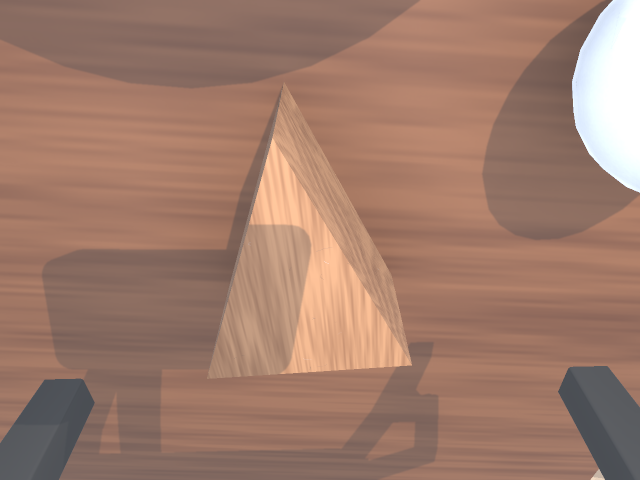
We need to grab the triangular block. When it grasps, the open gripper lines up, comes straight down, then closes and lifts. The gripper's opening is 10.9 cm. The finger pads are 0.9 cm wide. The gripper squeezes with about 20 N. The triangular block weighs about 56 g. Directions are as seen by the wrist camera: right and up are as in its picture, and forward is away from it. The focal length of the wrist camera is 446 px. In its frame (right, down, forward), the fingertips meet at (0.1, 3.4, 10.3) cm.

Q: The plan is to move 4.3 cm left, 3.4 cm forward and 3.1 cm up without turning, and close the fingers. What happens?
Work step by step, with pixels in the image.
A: Open fingertips: (6, 254) and (360, 245)
Their height above the table: 1.7 cm
Way in: a finger hits the triangular block at (369, 294).
Answer: A finger hits the triangular block on the way in.

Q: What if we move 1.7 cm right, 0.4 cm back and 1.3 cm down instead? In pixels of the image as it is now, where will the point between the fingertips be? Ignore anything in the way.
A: (403, 449)

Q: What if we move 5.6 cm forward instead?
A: (323, 334)

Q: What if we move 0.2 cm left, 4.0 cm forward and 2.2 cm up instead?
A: (318, 276)

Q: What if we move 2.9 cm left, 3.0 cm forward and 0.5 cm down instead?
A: (225, 369)
